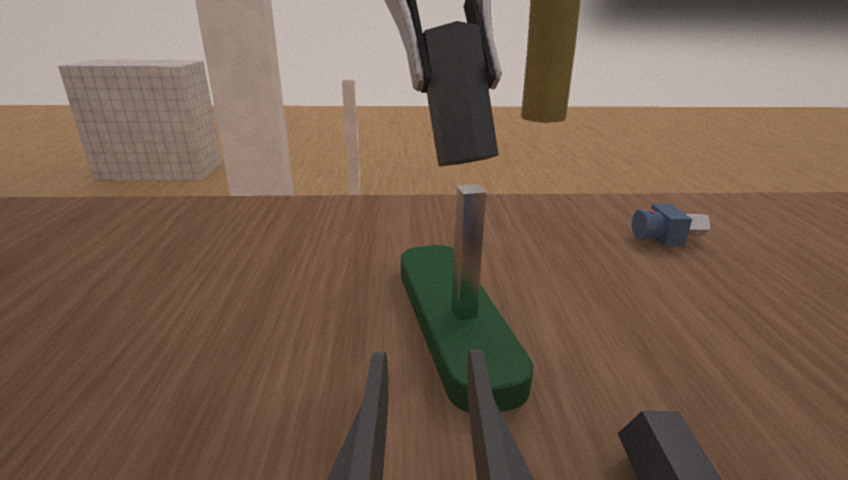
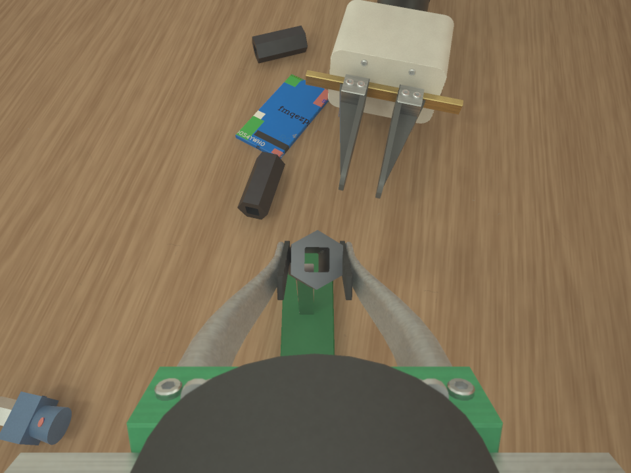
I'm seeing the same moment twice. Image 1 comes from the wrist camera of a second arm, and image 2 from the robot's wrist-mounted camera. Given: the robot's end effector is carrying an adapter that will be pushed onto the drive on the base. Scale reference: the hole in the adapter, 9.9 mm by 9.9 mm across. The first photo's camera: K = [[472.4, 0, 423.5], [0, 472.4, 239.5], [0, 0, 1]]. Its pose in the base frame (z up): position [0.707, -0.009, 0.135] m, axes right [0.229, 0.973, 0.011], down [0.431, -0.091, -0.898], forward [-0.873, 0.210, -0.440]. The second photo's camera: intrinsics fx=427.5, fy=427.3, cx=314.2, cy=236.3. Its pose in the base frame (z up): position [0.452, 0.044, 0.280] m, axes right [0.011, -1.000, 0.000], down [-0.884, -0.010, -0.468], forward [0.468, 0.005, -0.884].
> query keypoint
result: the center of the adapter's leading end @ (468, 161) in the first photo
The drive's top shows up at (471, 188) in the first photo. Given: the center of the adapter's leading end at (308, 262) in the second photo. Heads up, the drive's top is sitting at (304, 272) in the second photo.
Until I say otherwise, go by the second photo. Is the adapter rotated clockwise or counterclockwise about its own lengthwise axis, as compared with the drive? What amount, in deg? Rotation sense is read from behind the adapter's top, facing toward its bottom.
0.0°
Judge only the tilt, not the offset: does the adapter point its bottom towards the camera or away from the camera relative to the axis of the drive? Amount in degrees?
Away, 23.0°
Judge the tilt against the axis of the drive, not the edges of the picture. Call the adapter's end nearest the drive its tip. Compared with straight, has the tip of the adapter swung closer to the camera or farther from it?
farther
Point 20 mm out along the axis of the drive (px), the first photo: (474, 138)
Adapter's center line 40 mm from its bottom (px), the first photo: (451, 54)
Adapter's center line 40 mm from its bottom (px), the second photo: (315, 260)
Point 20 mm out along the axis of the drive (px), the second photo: (304, 255)
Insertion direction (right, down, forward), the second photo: [0.00, 0.47, 0.88]
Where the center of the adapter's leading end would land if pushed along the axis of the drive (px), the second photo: (308, 271)
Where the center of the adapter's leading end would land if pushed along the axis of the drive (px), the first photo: (466, 189)
